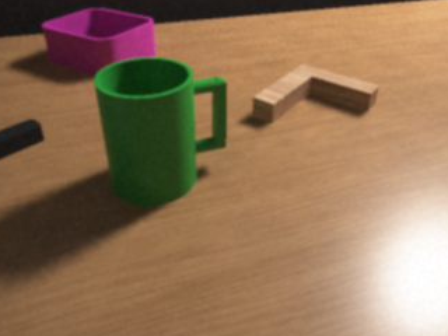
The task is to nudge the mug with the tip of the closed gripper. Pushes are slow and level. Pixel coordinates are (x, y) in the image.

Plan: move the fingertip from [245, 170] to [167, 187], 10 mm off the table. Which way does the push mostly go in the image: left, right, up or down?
left

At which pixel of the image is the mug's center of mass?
[158, 134]

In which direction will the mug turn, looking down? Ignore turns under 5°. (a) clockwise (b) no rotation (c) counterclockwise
a
